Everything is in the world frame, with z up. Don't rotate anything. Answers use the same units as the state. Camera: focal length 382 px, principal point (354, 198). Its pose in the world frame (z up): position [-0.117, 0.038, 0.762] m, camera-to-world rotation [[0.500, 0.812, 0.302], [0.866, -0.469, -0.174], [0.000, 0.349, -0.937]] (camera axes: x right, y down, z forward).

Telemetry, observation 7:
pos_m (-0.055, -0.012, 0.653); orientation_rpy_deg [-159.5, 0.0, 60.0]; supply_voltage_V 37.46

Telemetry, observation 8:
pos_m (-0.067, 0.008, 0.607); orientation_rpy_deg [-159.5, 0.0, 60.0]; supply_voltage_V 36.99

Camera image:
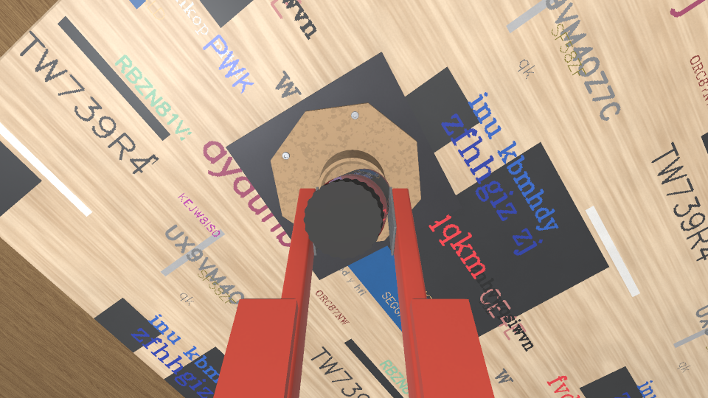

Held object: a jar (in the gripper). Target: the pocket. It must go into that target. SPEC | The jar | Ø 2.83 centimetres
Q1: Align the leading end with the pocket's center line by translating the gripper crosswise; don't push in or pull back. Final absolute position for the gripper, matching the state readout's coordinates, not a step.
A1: (-0.070, 0.002, 0.607)
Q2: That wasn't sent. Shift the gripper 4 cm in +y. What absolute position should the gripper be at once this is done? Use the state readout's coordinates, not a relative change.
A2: (-0.067, 0.048, 0.607)
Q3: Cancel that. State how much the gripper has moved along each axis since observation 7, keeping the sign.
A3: (-0.012, 0.020, -0.046)
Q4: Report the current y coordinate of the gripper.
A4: 0.008
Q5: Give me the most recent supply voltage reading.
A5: 36.99 V
